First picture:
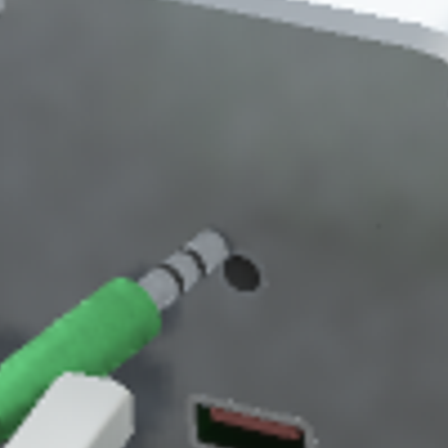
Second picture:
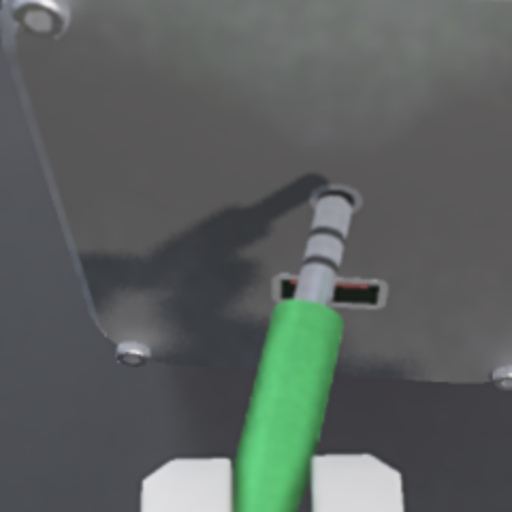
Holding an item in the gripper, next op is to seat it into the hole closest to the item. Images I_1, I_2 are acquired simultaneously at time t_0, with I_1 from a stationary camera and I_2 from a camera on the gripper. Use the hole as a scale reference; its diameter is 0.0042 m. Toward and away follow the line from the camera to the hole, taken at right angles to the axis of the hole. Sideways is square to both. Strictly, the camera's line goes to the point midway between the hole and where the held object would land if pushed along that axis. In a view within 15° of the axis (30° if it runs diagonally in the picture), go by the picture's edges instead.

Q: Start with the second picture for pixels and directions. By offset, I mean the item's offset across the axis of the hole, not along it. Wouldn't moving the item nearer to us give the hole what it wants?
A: No
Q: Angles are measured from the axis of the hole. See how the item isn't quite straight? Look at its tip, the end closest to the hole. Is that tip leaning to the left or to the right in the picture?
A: Right
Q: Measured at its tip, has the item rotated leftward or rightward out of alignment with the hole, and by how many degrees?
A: Rightward, 8°
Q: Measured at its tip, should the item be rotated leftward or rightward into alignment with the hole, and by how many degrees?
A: Leftward, 8°
